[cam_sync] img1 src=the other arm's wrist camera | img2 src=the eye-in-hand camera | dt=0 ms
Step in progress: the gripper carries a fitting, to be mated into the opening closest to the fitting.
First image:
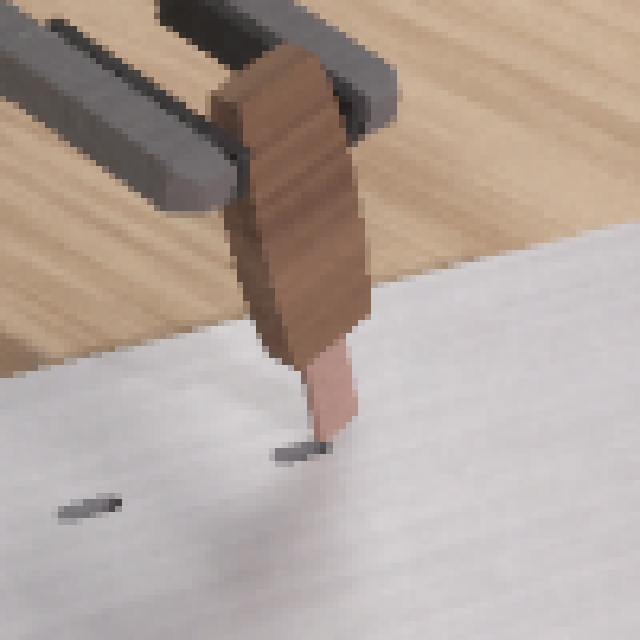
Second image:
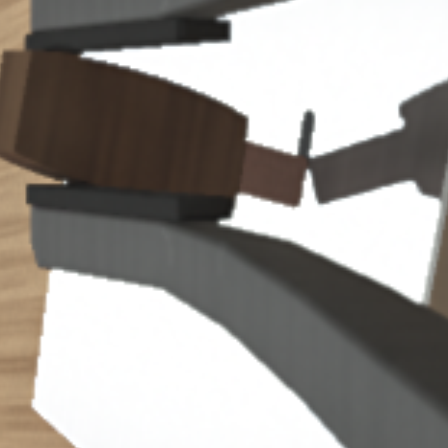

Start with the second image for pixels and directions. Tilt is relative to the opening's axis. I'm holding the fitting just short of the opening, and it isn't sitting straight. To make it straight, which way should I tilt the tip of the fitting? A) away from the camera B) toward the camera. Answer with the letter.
B

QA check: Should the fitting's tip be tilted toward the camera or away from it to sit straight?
The tip should be tilted 13° toward the camera.

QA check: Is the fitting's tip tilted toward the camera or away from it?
The tip is tilted 13° away from the camera.

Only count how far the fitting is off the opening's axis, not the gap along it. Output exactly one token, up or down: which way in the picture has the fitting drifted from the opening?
down

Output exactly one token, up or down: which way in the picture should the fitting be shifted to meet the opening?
up

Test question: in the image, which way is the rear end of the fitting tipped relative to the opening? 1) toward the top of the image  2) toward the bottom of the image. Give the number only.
1

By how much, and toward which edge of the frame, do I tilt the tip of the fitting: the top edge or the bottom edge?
12° toward the top edge

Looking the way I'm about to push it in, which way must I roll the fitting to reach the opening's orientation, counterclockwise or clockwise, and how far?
Clockwise, 15°.
